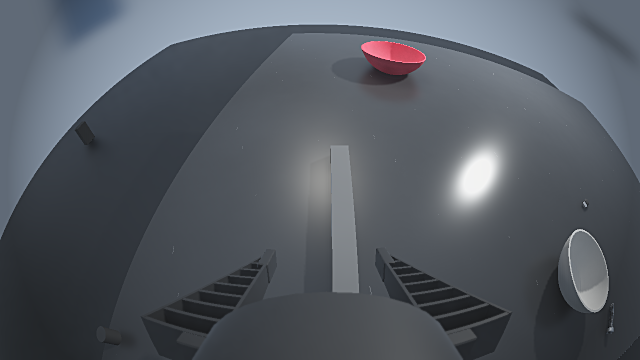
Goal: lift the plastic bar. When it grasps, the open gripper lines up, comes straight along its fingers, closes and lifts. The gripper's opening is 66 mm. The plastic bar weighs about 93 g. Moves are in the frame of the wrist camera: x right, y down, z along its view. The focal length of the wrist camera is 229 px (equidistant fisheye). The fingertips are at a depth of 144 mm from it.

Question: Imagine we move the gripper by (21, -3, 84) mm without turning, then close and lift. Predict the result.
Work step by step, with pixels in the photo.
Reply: Open fingertips: (311, 228) and (375, 226)
Their height above the table: 19 mm
Way in: clear.
The fingers overlap it by 4 mm from their tips.
Width at the pads: 23 mm
Once gripped, the pads press on it head-on.
Weight: about 93 g
Center of mass: (342, 224)
The pads can hold that.
Answer: It's held firmly, and lifts cleanly.

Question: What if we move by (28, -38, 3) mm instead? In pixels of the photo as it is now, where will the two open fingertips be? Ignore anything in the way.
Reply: (318, 202) and (415, 199)

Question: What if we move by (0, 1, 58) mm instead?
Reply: (288, 238) and (360, 237)

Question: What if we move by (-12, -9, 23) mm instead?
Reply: (265, 236) and (352, 236)

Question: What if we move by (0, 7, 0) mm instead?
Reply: (276, 268) and (374, 266)
